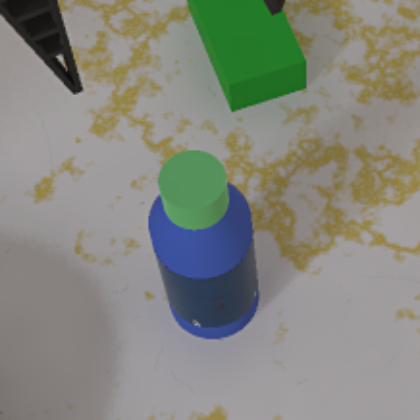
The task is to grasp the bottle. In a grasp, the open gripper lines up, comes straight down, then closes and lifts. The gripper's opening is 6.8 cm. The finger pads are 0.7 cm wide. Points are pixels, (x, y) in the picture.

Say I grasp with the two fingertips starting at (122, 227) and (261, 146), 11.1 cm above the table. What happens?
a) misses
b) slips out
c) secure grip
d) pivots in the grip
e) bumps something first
c
